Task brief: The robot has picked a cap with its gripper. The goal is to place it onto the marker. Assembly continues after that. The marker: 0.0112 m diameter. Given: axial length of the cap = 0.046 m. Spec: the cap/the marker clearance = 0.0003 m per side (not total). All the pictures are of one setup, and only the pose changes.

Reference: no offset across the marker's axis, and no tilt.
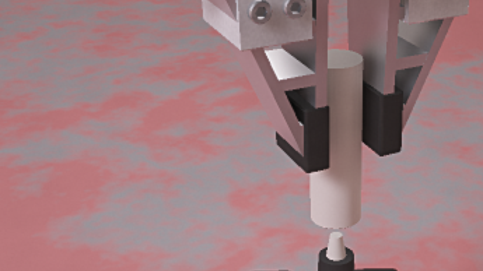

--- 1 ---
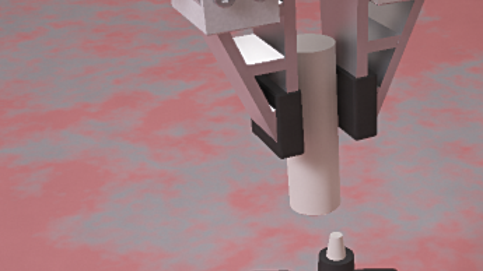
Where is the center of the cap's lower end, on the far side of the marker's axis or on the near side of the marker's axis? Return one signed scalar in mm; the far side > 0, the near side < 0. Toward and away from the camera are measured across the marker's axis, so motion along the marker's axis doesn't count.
0.9

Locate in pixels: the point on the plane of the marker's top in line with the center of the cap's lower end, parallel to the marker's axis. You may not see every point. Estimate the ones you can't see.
[316, 233]

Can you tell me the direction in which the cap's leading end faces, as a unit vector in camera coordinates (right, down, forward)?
[0.01, 0.86, 0.51]

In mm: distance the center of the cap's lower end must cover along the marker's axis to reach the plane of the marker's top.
9.7 mm

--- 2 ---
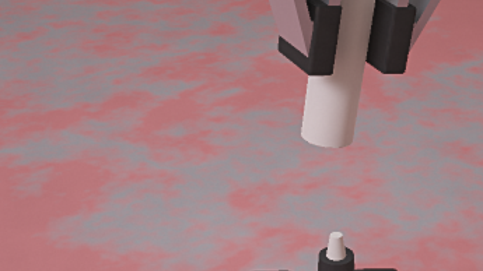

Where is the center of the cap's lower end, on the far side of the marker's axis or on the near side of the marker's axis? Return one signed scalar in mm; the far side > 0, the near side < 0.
3.9

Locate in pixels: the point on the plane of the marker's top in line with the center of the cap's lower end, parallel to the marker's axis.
[328, 227]

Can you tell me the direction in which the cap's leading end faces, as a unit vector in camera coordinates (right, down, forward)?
[-0.15, 0.88, 0.46]

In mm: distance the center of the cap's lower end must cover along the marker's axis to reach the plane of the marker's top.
27.9 mm

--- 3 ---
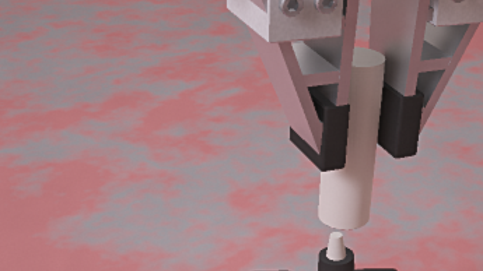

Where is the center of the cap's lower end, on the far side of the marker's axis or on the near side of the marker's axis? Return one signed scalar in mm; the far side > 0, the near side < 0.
-3.7

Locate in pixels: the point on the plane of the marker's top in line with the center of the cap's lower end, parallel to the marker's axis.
[343, 241]

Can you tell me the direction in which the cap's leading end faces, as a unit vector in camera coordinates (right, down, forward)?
[-0.09, 0.85, 0.51]

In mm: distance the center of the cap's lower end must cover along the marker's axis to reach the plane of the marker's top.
8.0 mm

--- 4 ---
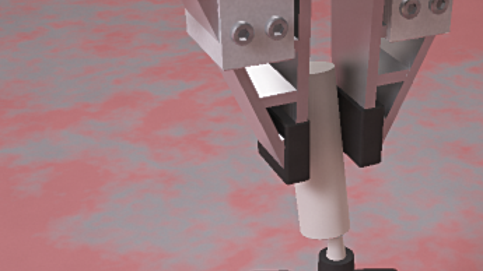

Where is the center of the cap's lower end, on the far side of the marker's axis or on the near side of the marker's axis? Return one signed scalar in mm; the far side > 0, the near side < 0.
-0.2

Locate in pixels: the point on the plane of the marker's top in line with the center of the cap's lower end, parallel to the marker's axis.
[325, 235]

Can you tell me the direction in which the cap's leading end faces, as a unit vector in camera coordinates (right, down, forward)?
[0.08, 0.91, 0.40]

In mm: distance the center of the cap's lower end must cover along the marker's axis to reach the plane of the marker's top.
1.9 mm

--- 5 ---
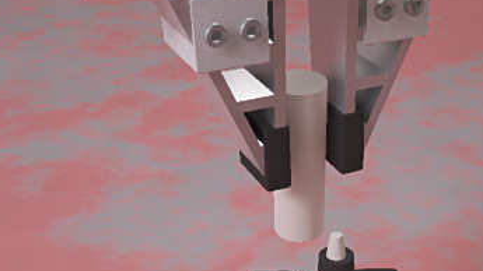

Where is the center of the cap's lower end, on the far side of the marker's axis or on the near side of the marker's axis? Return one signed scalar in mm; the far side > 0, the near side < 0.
2.8

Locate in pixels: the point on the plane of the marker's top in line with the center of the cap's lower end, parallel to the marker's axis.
[299, 230]

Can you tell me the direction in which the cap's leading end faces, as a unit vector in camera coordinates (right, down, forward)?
[-0.05, 0.80, 0.59]

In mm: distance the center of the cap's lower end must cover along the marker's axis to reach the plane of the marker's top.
0.9 mm

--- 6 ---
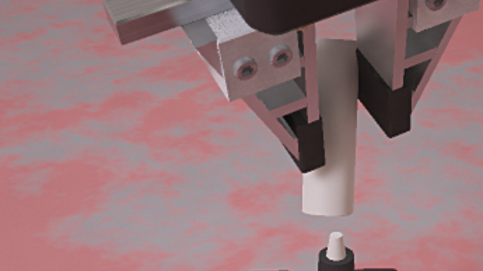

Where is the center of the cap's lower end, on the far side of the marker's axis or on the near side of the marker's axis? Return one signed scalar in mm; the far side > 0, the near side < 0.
-3.9

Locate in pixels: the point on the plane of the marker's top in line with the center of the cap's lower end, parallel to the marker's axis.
[328, 242]

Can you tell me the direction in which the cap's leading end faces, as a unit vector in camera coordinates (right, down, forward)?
[-0.04, 0.99, 0.16]

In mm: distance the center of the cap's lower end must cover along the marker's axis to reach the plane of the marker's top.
9.4 mm

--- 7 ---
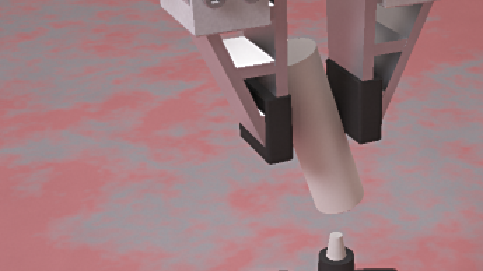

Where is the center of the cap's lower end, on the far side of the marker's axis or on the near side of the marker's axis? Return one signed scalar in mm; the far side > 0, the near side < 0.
1.0

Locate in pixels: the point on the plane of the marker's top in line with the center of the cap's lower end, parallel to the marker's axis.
[340, 232]

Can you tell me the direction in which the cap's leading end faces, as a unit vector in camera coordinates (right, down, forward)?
[0.25, 0.76, 0.60]

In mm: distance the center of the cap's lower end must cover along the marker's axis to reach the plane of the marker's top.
11.1 mm
